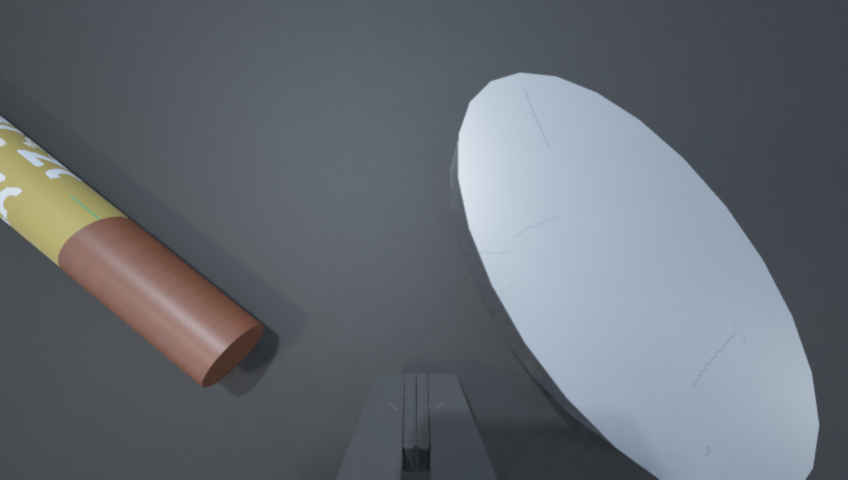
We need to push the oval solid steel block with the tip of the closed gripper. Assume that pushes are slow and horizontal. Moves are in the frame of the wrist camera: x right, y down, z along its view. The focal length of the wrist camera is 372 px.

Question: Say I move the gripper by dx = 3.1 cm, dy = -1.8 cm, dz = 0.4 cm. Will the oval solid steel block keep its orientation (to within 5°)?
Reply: Yes

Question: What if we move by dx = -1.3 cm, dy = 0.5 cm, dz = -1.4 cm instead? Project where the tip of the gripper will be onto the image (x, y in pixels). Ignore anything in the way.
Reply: (345, 443)
